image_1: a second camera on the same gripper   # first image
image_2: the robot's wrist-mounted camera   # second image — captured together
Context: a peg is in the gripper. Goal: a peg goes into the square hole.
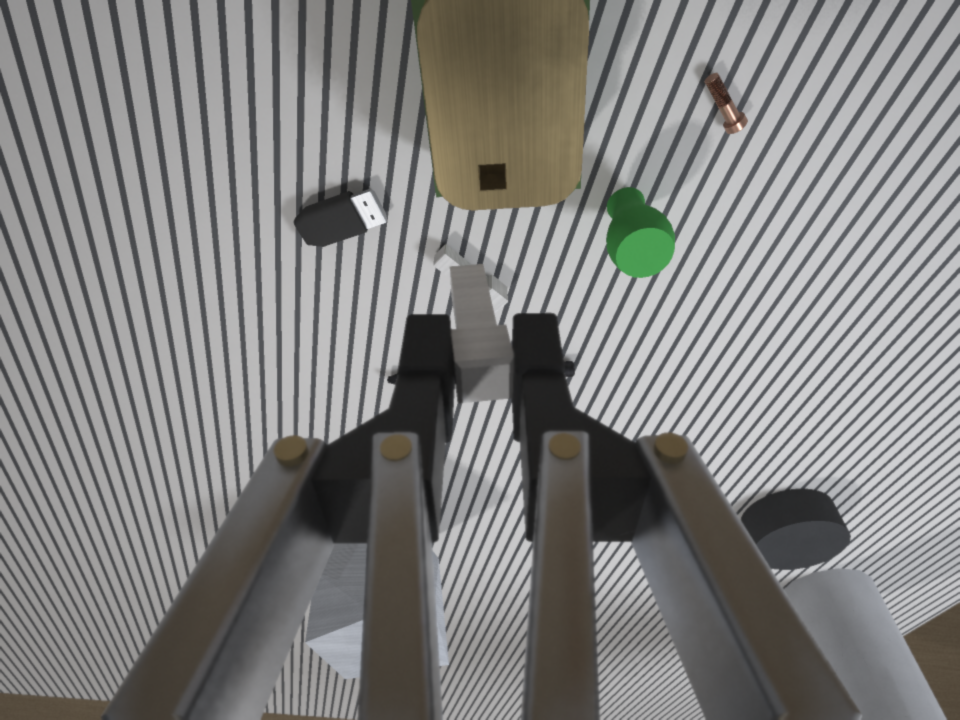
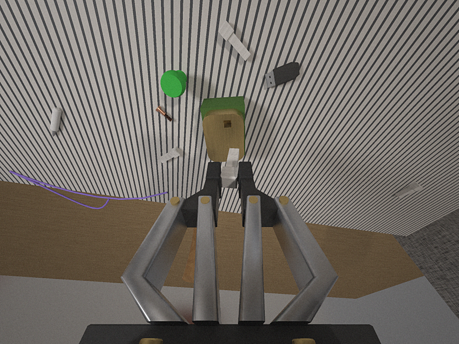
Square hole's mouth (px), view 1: (492,177)
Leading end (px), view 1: (466,278)
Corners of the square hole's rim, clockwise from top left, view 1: (478,165), (505,163), (506,189), (480,190)
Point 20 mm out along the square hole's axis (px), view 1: (493,208)
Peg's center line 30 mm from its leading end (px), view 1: (481,363)
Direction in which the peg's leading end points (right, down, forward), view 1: [-0.12, -0.65, 0.75]
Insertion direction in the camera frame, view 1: [0.00, -0.66, 0.75]
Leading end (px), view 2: (234,152)
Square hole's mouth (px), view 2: (227,124)
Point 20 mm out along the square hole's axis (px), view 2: (227,133)
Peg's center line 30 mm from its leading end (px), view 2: (229,177)
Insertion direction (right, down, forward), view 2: [0.00, -0.66, 0.75]
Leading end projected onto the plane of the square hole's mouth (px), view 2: (233,123)
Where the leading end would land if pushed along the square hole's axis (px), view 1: (471,179)
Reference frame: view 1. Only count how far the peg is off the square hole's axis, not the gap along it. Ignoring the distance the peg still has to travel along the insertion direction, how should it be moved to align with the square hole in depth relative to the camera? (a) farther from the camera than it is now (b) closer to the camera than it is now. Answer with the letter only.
b
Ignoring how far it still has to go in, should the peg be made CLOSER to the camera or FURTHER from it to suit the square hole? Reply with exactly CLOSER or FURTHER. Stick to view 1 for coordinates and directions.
CLOSER
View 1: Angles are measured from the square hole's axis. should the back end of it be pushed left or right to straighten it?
left
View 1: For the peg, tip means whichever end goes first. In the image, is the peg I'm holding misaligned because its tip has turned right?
No
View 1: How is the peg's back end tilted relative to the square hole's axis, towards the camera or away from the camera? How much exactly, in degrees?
Towards, 1 deg
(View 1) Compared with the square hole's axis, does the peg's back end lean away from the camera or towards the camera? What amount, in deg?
Towards, 1 deg
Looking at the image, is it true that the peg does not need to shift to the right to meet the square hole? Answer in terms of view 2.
Yes
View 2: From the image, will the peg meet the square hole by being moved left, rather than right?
Yes
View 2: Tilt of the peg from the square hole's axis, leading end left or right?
Right
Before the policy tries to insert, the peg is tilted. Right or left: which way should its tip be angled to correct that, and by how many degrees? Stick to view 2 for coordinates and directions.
Left, 7 degrees
